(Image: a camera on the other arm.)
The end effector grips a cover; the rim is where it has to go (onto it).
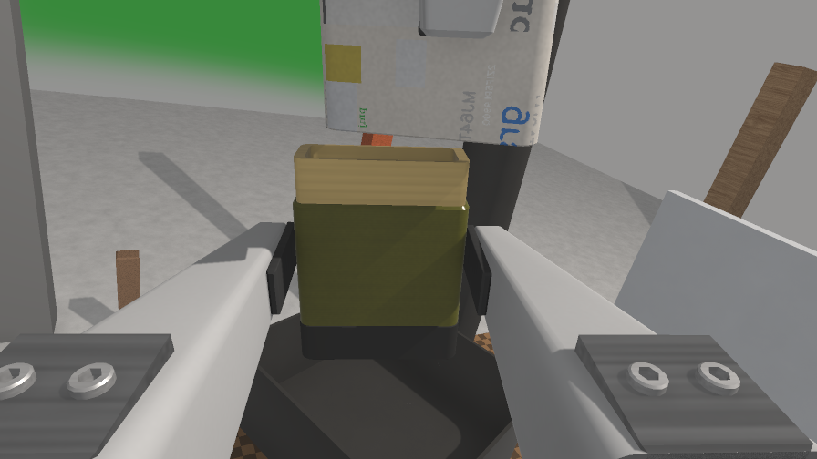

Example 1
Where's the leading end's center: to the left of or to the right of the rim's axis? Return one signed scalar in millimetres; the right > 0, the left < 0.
+9.8
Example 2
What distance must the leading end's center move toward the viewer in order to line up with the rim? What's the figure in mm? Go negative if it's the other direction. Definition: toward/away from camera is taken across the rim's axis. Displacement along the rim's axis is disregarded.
-8.2
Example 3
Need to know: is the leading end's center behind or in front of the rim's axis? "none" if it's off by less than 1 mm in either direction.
in front
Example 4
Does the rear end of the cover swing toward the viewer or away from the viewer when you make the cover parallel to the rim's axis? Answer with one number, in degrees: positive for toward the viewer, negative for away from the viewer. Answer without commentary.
-1
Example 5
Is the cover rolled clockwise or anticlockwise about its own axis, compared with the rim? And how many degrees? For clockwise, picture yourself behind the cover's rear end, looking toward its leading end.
clockwise, 16°
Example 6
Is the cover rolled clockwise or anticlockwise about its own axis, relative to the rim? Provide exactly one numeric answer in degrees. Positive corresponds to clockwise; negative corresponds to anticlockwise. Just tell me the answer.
+16
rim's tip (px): x=382, y=152
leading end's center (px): x=431, y=129
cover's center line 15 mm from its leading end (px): x=435, y=46
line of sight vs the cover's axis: 77°
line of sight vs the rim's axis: 75°
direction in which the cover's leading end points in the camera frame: [-0.03, 0.90, 0.43]
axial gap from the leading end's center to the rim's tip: 7.3 mm
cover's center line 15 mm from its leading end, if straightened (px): x=436, y=46
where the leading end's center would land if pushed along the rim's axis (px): x=429, y=165
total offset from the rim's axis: 12.8 mm
